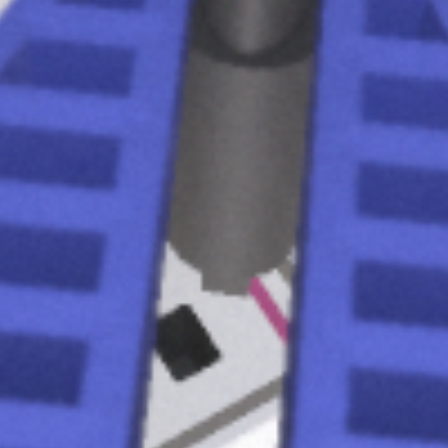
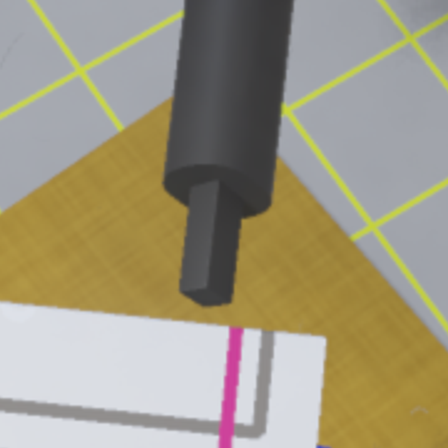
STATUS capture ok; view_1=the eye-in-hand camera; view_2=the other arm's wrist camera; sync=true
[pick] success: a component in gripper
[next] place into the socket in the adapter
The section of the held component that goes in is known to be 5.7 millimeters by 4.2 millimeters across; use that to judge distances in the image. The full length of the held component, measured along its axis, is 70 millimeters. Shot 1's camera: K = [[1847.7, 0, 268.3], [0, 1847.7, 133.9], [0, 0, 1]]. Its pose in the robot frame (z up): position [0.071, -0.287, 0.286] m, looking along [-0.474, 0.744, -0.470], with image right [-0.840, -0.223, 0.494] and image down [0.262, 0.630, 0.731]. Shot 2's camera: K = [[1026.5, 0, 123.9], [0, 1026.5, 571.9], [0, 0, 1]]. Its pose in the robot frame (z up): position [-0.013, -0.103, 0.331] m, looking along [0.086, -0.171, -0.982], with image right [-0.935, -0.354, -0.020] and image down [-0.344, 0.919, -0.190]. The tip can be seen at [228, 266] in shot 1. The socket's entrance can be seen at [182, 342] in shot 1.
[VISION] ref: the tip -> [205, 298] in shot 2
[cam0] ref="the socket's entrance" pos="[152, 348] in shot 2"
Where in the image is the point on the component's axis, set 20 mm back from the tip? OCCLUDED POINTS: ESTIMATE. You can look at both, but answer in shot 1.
[239, 160]

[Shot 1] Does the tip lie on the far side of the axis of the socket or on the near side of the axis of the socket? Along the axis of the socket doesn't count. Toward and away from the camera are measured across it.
far side

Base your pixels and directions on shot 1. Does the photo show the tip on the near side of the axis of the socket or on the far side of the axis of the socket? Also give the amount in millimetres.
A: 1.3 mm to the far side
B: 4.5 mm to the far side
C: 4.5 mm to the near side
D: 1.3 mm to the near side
B

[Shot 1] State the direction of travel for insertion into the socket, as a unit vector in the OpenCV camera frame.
[-0.05, 0.47, 0.88]

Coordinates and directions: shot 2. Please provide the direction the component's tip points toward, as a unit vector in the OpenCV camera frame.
[-0.12, 0.99, -0.10]

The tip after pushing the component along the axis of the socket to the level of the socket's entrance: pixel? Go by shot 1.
[226, 299]

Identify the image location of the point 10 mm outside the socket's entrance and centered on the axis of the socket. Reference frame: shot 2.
[161, 266]

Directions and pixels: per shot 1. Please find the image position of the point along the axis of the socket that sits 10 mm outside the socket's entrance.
[183, 299]

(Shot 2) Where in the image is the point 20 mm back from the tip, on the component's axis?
[223, 139]

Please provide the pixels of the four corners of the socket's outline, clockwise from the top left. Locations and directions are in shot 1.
[140, 327], [187, 301], [224, 358], [176, 385]

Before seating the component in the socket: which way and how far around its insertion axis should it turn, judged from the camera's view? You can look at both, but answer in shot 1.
counterclockwise 40°

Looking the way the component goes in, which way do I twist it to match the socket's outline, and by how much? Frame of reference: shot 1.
Counterclockwise, 40°

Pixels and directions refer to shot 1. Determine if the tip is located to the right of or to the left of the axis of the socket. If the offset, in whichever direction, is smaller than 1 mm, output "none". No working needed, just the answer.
right

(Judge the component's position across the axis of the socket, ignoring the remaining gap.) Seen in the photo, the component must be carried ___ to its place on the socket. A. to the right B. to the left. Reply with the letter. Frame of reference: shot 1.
B

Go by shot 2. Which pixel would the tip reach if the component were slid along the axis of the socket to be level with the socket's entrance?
[199, 357]

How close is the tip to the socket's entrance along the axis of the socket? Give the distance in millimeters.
7.3 mm
